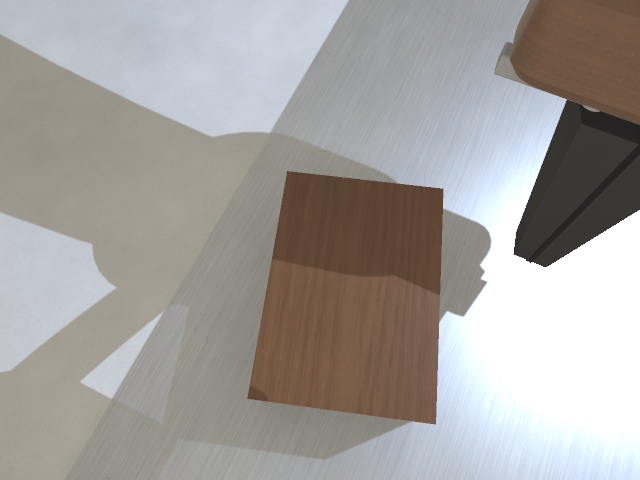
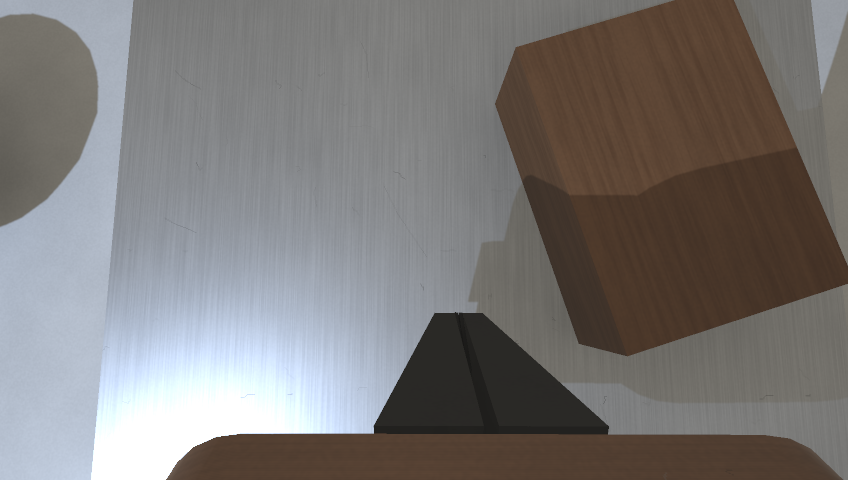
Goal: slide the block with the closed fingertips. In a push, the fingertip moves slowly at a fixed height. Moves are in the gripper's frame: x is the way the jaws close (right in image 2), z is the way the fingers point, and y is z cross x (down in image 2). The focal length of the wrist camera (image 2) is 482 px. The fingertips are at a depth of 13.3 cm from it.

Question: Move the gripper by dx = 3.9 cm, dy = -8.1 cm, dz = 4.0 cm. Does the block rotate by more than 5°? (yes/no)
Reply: yes

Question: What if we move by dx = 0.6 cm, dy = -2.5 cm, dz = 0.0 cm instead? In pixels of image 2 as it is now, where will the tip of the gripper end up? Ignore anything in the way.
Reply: [484, 250]

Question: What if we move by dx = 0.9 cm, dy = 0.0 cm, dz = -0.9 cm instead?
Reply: [496, 352]

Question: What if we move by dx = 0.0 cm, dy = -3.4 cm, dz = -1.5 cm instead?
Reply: [466, 233]

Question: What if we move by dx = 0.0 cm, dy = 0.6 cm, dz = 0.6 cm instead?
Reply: [455, 343]
